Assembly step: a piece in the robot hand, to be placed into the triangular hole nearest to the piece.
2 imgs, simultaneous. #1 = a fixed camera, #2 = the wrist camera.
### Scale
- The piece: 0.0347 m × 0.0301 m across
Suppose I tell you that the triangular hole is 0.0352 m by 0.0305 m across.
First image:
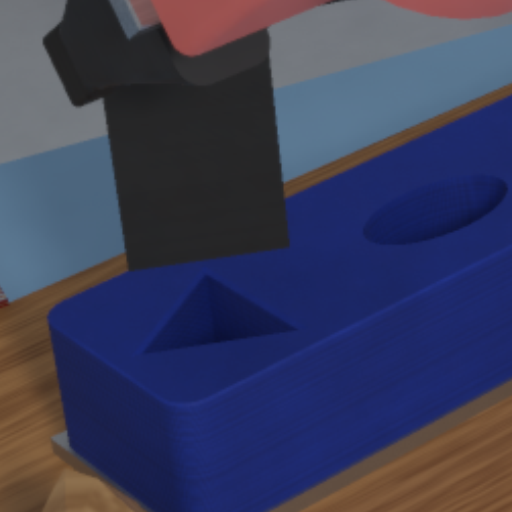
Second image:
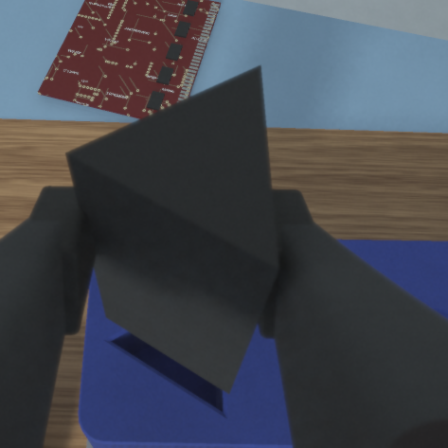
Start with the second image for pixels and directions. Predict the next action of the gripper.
It's lined up and straight, so guide it straight in.
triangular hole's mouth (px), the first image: (214, 315)
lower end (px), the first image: (204, 236)
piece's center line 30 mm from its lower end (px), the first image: (188, 113)
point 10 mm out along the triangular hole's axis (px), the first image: (209, 276)
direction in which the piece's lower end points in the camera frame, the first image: [0.10, 0.87, 0.48]
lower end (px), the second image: (186, 319)
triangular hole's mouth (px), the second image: (184, 341)
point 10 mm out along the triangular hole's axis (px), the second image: (185, 330)
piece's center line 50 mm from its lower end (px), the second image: (193, 235)
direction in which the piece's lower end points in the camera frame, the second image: [0.00, 0.57, 0.82]
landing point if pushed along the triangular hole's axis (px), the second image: (184, 341)
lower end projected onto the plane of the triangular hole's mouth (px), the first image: (214, 315)
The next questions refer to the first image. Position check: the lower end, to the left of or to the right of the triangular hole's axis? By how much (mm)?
0.0 mm
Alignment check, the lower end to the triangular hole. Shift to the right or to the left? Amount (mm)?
0.0 mm
